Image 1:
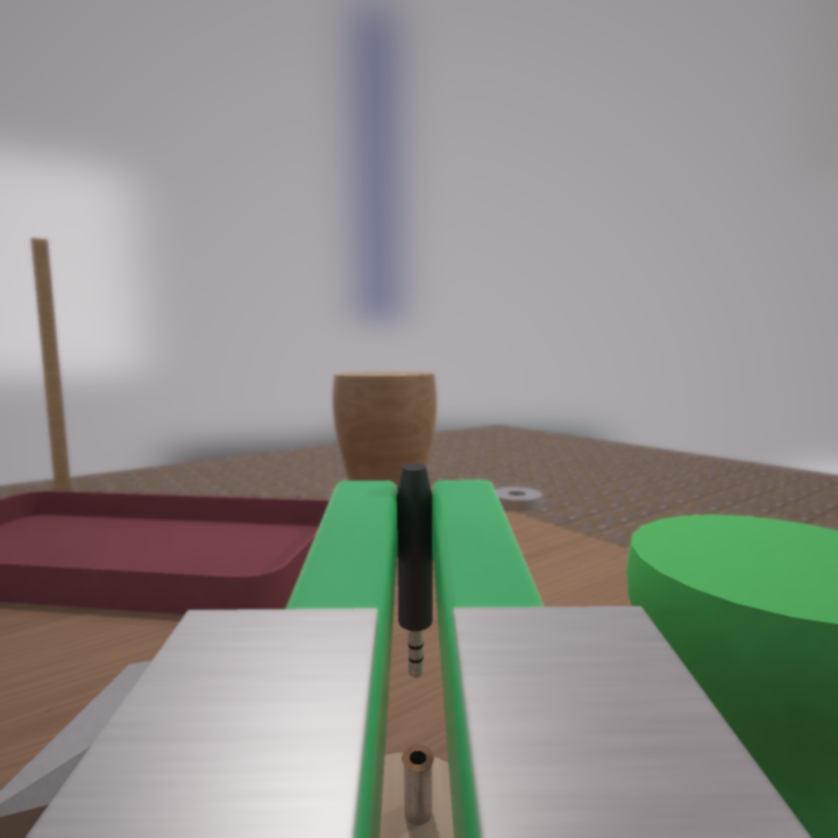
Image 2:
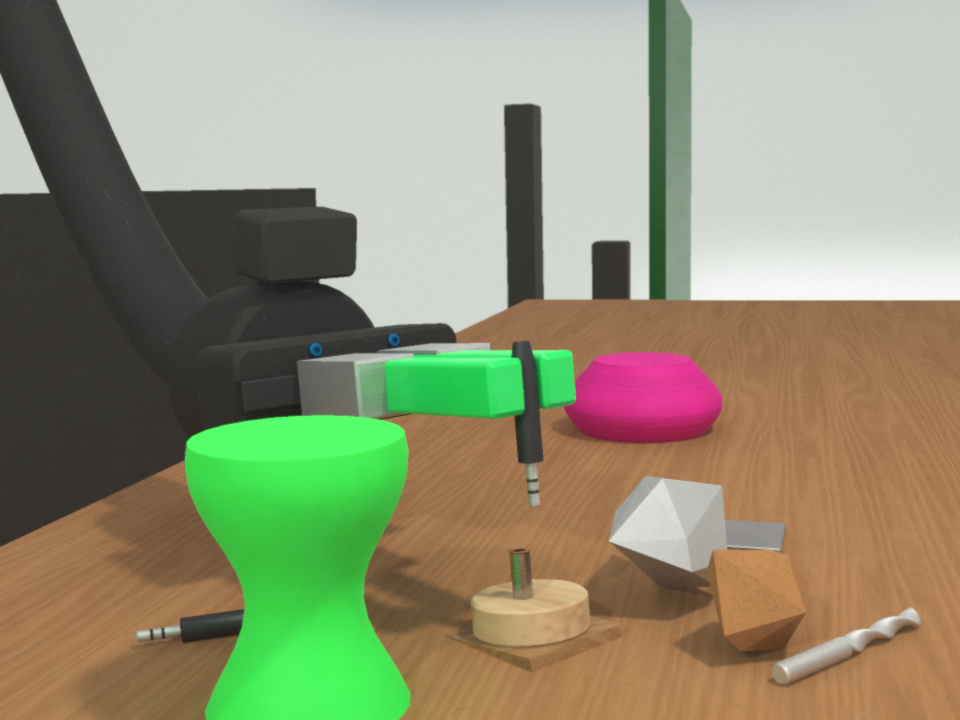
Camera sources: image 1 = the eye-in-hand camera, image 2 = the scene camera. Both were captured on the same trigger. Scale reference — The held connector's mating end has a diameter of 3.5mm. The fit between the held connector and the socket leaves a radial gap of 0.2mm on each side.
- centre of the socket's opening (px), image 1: [417, 757]
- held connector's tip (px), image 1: [416, 674]
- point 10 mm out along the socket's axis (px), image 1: [417, 719]
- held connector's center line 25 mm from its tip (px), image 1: [415, 577]
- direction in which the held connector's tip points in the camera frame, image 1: [0.01, 0.98, 0.22]
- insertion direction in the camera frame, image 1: [0.00, 0.98, 0.22]
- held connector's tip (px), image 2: [534, 506]
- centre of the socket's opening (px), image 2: [519, 550]
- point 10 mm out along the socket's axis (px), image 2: [516, 519]
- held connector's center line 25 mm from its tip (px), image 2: [528, 425]
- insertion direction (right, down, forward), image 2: [0.08, 0.99, 0.07]
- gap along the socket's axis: 14.9 mm
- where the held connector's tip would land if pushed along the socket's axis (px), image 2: [538, 553]
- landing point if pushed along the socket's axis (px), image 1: [416, 728]
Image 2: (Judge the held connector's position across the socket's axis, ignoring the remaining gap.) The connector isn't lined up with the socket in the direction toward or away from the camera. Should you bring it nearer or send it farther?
Farther
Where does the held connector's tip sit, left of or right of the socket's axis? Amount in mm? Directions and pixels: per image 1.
0.3 mm left
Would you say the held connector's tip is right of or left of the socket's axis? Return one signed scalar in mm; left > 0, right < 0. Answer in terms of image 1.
0.3
